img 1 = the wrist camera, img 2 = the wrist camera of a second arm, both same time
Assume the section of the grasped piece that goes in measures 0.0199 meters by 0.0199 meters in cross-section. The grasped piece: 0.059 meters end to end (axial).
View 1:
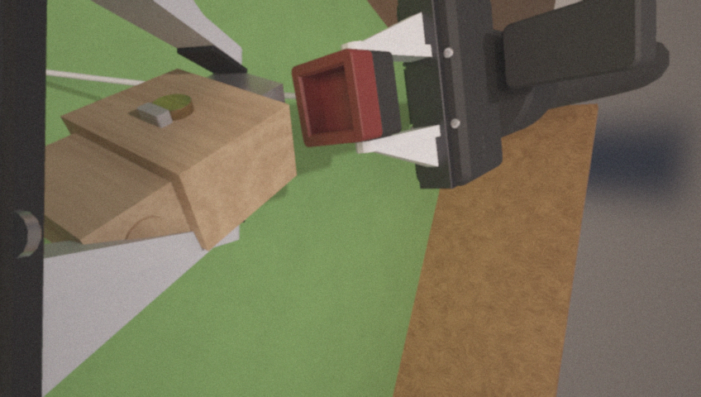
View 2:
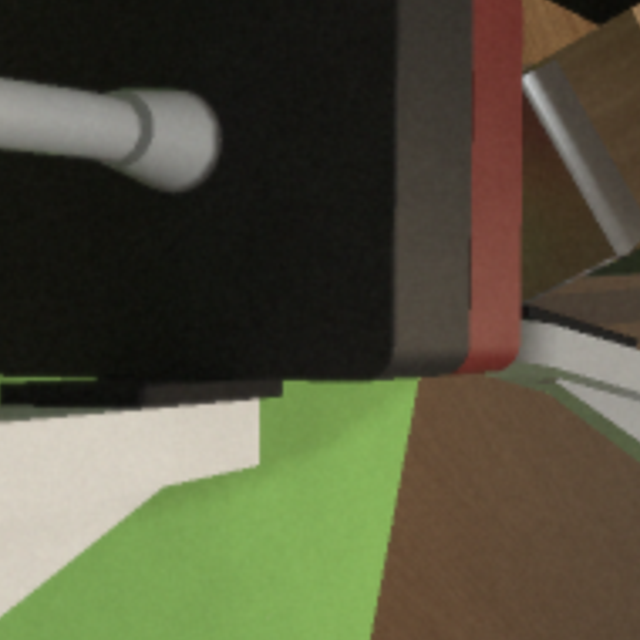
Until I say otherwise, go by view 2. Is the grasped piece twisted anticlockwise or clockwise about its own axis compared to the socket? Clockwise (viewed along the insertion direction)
Clockwise
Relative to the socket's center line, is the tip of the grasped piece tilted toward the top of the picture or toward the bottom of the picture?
Down
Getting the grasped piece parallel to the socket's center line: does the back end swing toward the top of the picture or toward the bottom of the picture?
Down
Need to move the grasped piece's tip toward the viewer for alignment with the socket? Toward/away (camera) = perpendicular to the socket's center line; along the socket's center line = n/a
No
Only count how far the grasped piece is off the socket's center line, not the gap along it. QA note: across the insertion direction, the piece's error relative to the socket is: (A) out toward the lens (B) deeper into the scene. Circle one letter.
A
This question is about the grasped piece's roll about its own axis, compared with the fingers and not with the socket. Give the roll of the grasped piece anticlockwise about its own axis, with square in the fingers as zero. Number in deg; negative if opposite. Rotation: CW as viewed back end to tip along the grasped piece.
-24
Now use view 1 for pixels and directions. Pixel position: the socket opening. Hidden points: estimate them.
(324, 102)
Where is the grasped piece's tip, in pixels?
(261, 106)
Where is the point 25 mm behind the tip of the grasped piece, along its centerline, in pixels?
(193, 147)
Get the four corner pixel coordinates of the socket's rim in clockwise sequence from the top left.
(300, 77), (341, 65), (351, 129), (309, 134)
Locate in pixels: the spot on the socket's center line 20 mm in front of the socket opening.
(280, 106)
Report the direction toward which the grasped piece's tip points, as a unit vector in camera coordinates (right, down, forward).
[0.52, -0.56, 0.65]
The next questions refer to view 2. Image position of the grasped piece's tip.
(491, 211)
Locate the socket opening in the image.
(342, 179)
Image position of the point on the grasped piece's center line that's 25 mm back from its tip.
(572, 154)
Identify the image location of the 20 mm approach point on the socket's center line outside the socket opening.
(438, 201)
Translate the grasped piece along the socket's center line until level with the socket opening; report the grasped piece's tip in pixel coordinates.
(365, 182)
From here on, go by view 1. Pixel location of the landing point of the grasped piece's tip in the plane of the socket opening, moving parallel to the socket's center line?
(328, 100)
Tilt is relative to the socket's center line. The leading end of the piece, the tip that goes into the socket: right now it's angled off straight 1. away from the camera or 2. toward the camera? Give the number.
1
